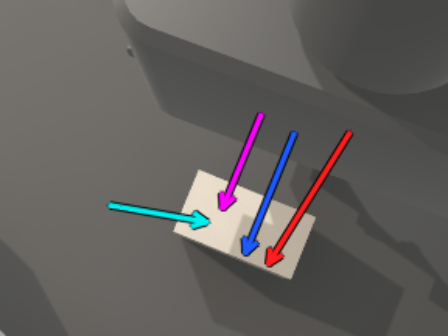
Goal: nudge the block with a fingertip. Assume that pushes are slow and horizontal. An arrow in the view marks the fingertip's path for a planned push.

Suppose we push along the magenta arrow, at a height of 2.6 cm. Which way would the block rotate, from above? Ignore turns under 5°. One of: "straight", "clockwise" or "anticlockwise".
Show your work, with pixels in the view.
The push goes from (260, 115) to (222, 207).
In the view, it goes mostly down.
The center of mass is at (243, 227).
The push's line passes left of the center of mass.
Pushing down, left of the center of mass, turns it counterclockwise.
Answer: anticlockwise
